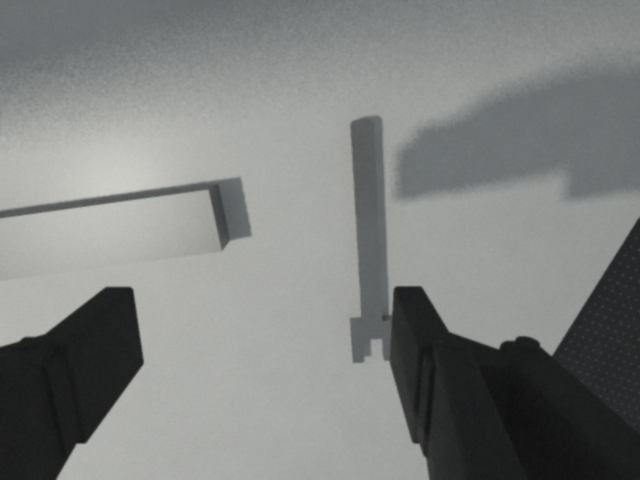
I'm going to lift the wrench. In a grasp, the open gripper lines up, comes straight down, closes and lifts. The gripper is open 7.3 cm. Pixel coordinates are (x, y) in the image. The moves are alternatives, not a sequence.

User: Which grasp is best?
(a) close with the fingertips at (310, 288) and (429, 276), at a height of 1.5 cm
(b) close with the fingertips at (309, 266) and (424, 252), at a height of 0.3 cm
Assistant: (b)

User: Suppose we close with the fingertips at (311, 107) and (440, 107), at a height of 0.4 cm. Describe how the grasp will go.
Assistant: It's held firmly, and lifts cleanly.

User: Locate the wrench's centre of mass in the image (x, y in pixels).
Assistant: (368, 260)

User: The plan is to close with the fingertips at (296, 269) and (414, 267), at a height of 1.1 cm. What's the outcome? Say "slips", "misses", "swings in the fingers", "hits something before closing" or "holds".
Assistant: misses

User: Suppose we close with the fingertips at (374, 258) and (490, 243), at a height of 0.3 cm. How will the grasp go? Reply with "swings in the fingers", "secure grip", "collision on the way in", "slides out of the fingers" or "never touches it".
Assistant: collision on the way in

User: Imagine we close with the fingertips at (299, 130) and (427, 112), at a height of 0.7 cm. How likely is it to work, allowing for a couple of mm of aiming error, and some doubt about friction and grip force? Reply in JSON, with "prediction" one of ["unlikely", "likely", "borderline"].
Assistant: {"prediction": "borderline"}
